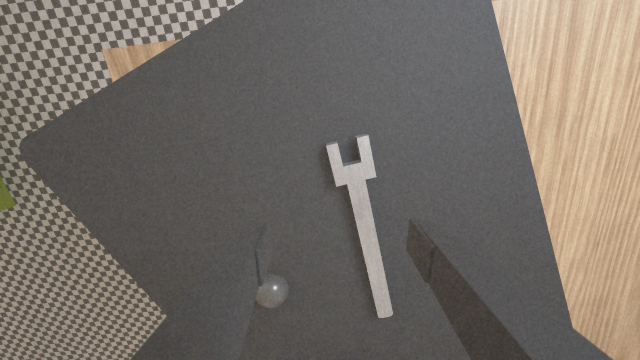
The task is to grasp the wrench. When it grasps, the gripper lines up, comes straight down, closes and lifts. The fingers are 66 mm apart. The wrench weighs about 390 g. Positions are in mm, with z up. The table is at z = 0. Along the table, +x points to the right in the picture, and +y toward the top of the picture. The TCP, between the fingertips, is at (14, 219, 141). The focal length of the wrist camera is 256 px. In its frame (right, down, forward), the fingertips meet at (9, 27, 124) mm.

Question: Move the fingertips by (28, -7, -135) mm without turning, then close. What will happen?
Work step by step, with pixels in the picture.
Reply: Open fingertips: (322, 170) and (388, 169)
Their height above the table: 6 mm
Way in: clear.
The fingers overlap it by 5 mm from their tips.
Width at the pads: 44 mm
Once gripped, the pads press on it about 5° from head-on.
Weight: about 390 g
Center of mass: (366, 229), 69 mm horizontally from the middle of where it's gripped
That's more twist than the pads can resist.
Answer: It swings in the fingers, since they grip too far from its center of mass.
